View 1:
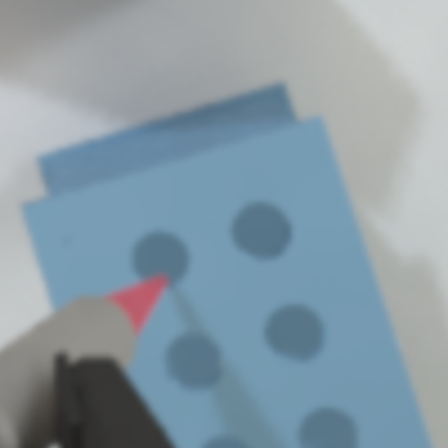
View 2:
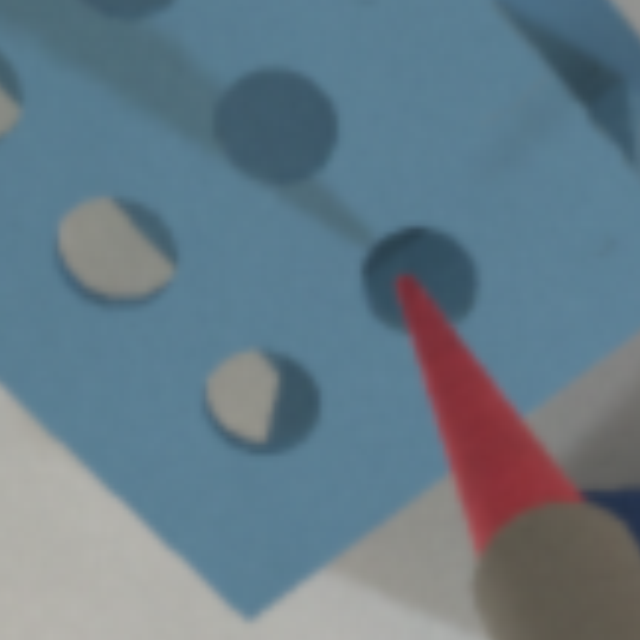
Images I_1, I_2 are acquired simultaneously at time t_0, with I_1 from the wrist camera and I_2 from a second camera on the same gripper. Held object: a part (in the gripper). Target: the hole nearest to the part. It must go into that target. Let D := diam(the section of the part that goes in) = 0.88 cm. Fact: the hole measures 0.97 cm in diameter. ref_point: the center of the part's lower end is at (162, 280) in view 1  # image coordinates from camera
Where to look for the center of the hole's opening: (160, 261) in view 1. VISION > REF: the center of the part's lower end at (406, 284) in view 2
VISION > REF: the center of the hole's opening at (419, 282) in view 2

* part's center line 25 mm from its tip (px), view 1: (132, 306)
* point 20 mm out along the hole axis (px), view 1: (165, 293)
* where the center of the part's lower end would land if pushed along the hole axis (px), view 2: (408, 263)
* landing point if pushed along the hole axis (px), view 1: (161, 272)

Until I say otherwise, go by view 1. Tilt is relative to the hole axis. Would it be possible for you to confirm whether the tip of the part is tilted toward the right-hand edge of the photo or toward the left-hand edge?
It is tilted toward the right-hand edge.

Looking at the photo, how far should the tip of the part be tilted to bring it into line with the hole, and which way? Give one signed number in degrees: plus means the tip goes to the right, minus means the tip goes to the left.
-12°

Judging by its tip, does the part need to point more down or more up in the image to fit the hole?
up

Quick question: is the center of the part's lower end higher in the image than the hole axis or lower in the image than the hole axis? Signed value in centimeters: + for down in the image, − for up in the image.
+0.19
